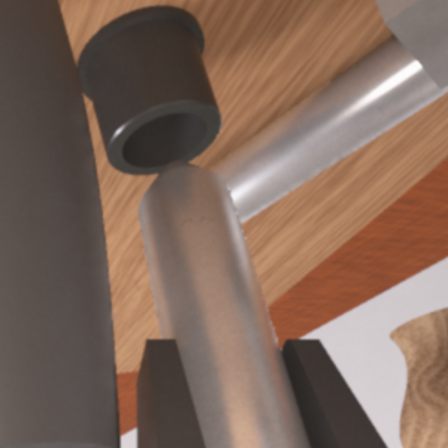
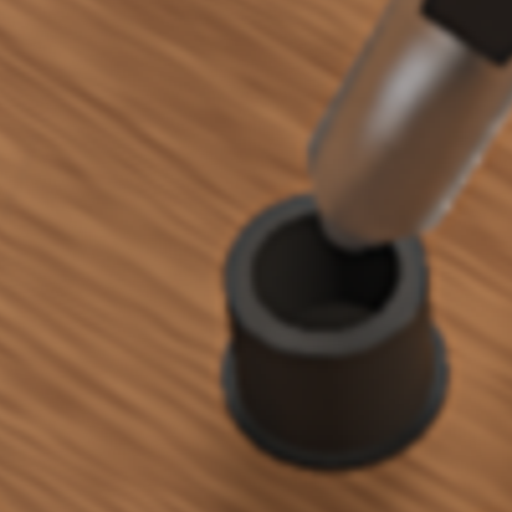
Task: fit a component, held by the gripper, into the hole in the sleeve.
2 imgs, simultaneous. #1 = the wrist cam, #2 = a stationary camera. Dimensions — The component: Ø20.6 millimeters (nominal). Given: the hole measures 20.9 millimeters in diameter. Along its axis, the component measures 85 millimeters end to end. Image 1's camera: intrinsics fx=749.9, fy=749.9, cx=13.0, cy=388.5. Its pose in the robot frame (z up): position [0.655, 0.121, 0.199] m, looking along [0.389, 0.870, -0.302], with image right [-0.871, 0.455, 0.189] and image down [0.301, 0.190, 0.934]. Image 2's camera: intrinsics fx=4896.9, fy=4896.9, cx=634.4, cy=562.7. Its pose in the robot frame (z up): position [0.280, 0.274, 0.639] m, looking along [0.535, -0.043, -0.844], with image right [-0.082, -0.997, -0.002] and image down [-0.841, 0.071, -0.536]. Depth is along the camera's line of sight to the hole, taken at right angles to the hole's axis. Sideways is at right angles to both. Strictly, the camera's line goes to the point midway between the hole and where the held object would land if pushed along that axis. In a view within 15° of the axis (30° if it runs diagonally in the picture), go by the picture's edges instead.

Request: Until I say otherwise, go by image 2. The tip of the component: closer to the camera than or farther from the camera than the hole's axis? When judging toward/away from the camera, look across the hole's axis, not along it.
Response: closer
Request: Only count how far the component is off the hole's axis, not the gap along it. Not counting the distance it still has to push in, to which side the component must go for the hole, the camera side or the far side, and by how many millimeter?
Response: To the far side, 1.1 mm.
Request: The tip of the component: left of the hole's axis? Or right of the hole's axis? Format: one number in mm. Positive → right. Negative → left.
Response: 3.5
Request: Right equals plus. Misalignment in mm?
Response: 3.5 mm
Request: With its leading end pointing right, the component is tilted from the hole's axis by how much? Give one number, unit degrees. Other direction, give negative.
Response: -22.7
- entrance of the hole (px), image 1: (164, 141)
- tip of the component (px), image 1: (176, 173)
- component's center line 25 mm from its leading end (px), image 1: (193, 244)
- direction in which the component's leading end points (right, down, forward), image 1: [-0.01, -0.78, 0.62]
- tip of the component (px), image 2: (347, 225)
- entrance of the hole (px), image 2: (325, 271)
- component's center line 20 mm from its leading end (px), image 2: (399, 140)
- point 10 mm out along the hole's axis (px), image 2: (321, 228)
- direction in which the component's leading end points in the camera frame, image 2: [-0.38, 0.51, 0.77]
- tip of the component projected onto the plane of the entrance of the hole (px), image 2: (351, 275)
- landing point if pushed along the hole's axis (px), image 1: (164, 132)
